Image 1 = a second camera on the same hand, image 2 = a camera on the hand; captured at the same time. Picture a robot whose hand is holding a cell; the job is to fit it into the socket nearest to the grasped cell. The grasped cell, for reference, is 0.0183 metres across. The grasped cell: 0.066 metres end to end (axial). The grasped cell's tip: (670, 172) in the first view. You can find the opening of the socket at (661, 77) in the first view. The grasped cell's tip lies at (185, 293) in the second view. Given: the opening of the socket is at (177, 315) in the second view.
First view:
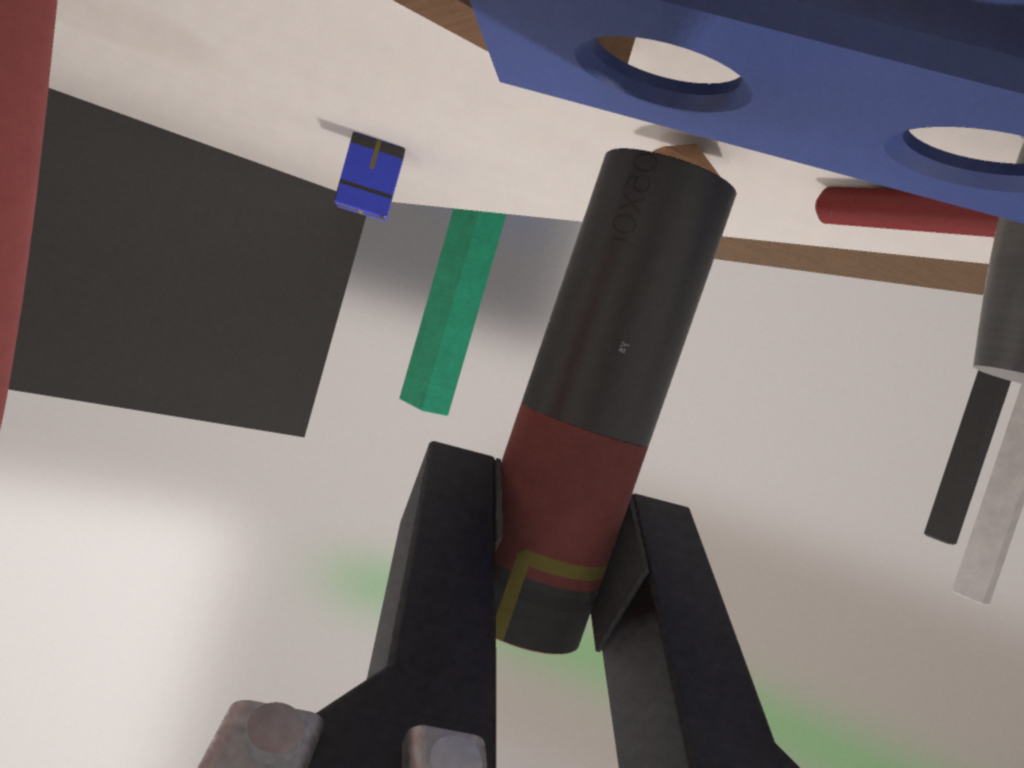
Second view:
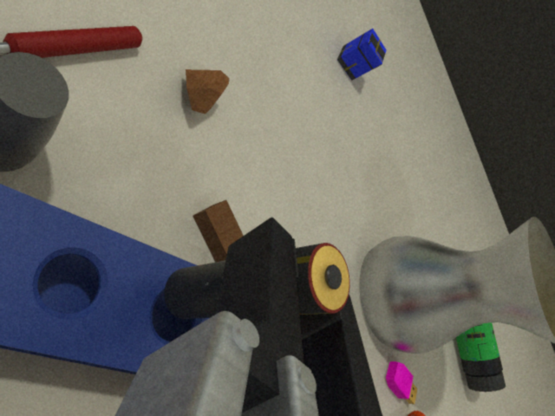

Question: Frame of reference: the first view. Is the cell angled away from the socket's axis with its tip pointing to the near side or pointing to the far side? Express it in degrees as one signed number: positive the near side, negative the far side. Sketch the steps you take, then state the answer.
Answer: Tip at (670, 172)
50 mm back along its center line: (550, 522)
If it were straight, that would be at (563, 526)
The difference has a component of 0.9 px to the near side
At about 1.55 px/mm, that's 0.9 / 1.55 = 0.6 mm
Its tail end leans asin(0.6 / 50) = 1° that way, so its tip points to the far side
Answer: -1
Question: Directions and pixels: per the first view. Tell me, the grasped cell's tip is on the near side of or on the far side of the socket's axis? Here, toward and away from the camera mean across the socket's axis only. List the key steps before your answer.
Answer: The first view: tip at (670, 172), socket at (661, 77)
The second view: tip at (185, 293), socket at (177, 315)
Let g be the gap along the axis, d the offset away from the first view's camera, and s the offset to the right in the first view
s ≈ 4.7 mm
In the first view it looks 11.2 mm out along the axis: 0.95 g + 0.31 d - 0.01 s = 11.2
In the second view it looks -7.6 mm across the axis (down is positive): -0.95 d - 0.33 s = -7.6
Solving: g = 9.8 mm, d = 6.4 mm
Answer: Far side
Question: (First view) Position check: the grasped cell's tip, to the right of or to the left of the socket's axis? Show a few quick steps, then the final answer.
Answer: Tip at (670, 172), socket at (661, 77)
Gap along the axis ≈ 9.7 mm
Pushed straight in, it lands at (692, 101)
Its miss has a component of 36.4 px right
Scale that way ≈ 7.76 px/mm
Offset = 36.4 / 7.76 = 4.7 mm
Answer: Right
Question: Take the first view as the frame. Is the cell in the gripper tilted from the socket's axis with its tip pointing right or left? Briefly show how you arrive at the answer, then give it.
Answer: Tip at (670, 172)
50 mm back along its center line: (550, 522)
If it were straight, that would be at (563, 526)
The difference has a component of 13.6 px left
At about 7.3 px/mm, that's 13.6 / 7.3 = 1.9 mm
Its tail end leans asin(1.9 / 50) = 2° that way, so its tip points right
Answer: Right
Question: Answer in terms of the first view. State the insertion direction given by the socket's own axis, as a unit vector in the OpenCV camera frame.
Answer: [0.28, -0.96, -0.07]
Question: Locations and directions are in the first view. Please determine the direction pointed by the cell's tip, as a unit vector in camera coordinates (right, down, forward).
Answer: [0.32, -0.95, -0.06]
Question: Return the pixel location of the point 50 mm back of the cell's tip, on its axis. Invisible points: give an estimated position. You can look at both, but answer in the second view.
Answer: (288, 281)
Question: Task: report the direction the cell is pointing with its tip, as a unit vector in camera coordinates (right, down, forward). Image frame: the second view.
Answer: [-0.73, 0.20, 0.65]
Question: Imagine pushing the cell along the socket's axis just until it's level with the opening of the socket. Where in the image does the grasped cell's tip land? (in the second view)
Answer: (171, 295)
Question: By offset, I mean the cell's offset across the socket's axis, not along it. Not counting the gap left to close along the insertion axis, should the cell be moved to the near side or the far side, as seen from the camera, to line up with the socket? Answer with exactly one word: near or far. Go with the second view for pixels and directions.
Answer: far
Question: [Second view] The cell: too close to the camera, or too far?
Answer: Too close
